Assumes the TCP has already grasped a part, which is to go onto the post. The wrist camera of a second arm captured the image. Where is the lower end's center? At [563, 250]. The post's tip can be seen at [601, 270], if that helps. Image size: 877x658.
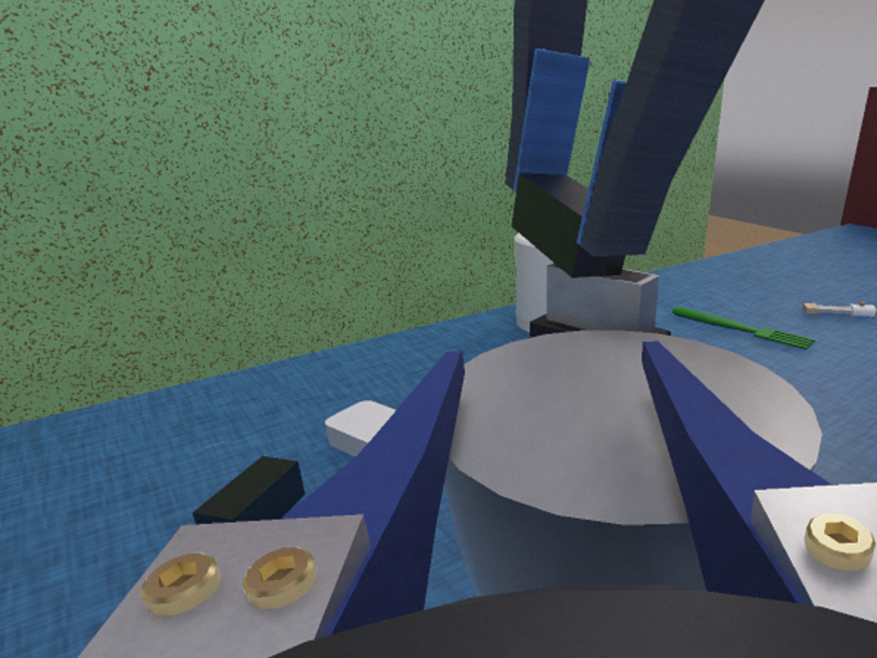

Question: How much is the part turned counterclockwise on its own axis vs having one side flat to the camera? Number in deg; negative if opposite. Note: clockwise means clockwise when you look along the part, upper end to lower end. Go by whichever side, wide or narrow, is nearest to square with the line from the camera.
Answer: +34
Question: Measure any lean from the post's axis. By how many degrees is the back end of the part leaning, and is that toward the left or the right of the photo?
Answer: 10°, toward the right.
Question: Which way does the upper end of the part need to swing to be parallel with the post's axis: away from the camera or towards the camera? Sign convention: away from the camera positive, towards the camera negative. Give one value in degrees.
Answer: +6
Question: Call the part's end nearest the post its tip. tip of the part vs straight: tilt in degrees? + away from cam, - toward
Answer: +6°
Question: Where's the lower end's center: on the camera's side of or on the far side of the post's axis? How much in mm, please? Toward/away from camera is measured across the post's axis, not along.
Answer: 6.1 mm to the far side
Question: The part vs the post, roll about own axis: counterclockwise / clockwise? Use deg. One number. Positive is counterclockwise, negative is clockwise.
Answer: -25
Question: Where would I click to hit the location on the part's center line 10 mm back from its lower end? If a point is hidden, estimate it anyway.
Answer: [569, 218]
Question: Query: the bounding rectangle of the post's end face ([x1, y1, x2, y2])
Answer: [546, 258, 659, 285]
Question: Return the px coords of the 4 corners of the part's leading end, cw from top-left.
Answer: [511, 227], [556, 227], [620, 275], [571, 278]
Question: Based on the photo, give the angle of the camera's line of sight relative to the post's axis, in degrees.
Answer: 74
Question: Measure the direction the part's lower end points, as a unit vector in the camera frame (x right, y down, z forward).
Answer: [-0.19, 0.84, 0.51]
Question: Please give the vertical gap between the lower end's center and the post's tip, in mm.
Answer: 4.3
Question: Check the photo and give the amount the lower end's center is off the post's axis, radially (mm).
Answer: 13.2
